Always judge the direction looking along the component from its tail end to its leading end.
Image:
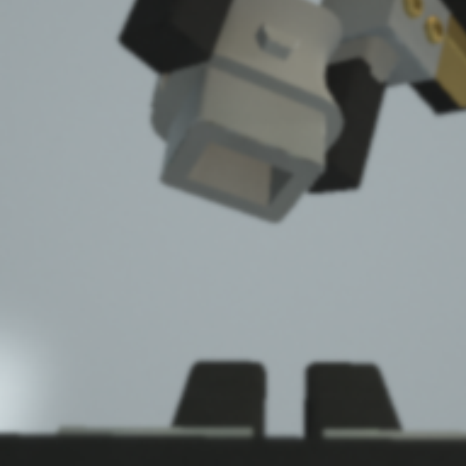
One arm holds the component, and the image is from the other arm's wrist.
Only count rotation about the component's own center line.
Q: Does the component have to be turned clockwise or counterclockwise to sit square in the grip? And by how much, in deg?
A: 25.0° counterclockwise
